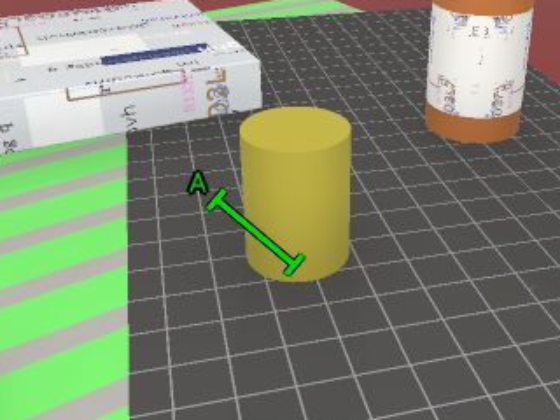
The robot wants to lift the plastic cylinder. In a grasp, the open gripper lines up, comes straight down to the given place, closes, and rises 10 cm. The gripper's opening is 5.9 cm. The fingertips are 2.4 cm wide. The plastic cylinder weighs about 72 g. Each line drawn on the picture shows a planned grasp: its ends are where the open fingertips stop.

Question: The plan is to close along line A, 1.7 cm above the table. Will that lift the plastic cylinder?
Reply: Yes.
